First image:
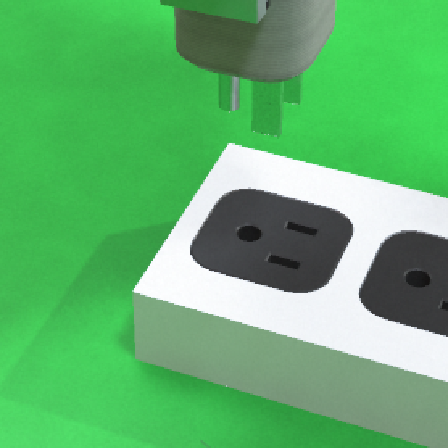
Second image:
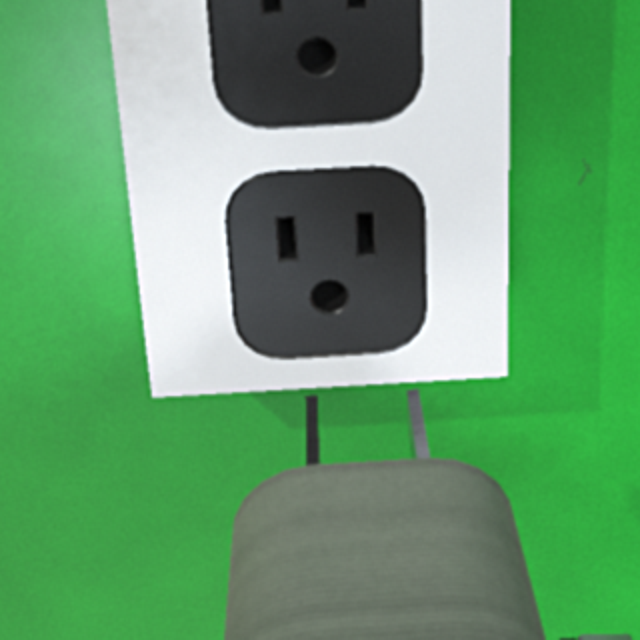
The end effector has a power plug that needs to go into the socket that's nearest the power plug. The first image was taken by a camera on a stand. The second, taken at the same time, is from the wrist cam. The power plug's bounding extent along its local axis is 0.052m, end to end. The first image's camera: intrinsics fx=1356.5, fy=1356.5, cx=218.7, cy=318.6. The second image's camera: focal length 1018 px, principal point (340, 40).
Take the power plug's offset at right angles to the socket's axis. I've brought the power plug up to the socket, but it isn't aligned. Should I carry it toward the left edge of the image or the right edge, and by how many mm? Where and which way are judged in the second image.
The left edge, 3.3 mm

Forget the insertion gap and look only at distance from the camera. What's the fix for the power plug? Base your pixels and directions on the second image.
Move it toward the camera.

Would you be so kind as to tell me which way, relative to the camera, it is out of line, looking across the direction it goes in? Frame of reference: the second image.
Away from the camera
